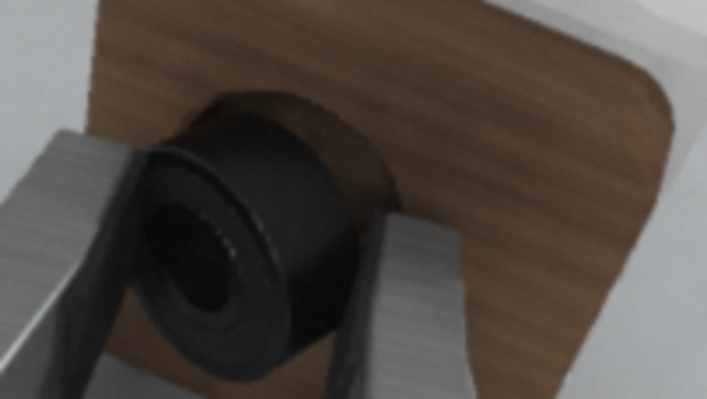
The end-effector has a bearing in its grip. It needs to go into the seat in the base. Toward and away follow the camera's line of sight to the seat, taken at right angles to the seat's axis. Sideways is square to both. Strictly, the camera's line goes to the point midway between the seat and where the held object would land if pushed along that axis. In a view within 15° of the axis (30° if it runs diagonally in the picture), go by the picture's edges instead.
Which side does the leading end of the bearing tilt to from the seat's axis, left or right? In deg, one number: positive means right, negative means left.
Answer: 21
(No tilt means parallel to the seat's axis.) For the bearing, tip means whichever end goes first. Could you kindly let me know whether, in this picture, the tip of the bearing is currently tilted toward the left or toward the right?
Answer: The tip is tilted toward the right.
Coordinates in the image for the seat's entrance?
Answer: [284, 198]
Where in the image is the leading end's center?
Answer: [272, 227]
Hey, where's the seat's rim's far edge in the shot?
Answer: [238, 264]
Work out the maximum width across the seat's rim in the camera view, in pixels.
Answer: 238 px
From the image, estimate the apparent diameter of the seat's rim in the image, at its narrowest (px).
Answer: 172 px
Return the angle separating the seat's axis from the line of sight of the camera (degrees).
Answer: 43°
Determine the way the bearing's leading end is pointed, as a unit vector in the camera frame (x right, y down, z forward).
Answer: [0.59, -0.35, 0.73]
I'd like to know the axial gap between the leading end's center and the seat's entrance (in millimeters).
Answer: 6 mm
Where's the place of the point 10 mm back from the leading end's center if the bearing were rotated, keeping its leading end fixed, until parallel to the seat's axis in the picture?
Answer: [236, 277]
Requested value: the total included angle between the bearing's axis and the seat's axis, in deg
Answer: 22°
